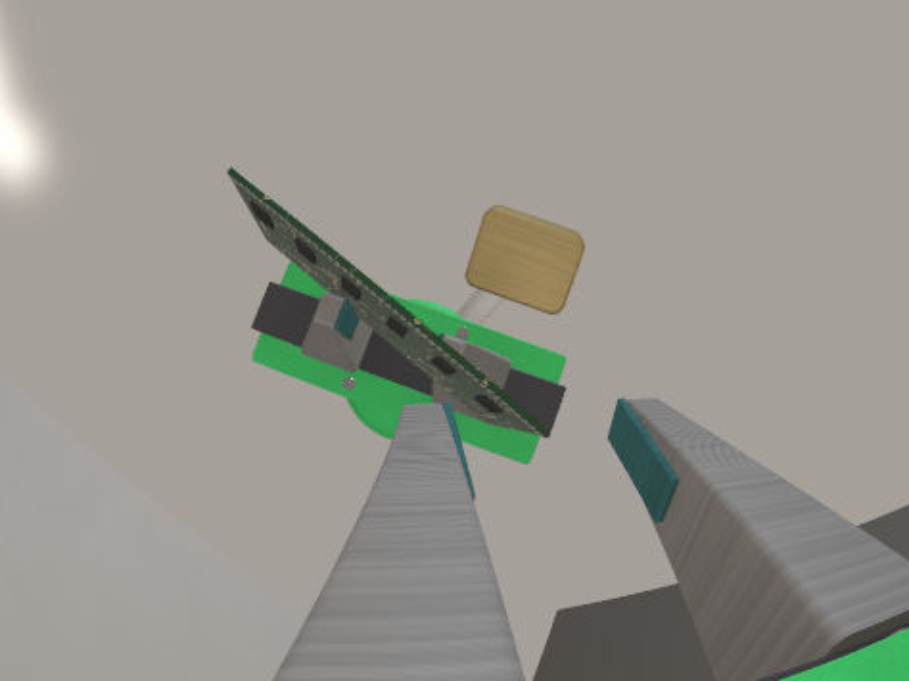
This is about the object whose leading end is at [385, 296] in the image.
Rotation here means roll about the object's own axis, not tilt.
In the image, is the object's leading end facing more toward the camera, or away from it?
toward

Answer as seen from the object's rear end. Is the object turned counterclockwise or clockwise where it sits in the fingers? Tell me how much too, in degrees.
19° counterclockwise

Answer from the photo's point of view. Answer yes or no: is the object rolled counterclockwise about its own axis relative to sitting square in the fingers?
no
